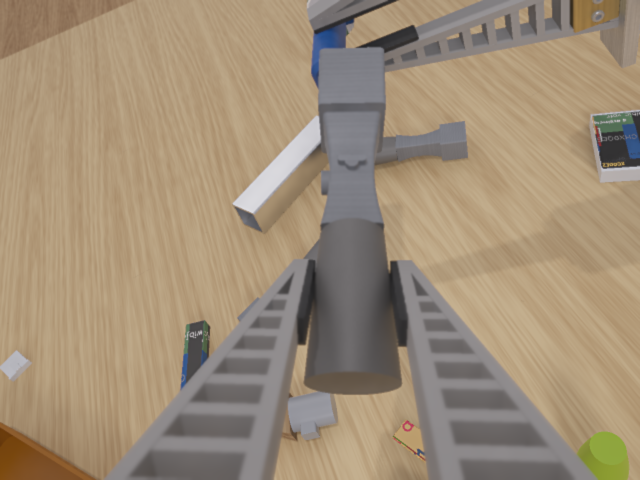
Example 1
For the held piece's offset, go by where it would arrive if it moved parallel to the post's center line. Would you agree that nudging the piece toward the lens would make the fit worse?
Yes

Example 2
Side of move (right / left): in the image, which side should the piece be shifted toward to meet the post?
Left

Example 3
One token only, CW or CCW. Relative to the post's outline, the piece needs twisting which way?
CCW

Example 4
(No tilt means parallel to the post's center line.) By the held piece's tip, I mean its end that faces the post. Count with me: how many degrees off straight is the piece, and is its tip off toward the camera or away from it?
9 degrees, toward the camera.
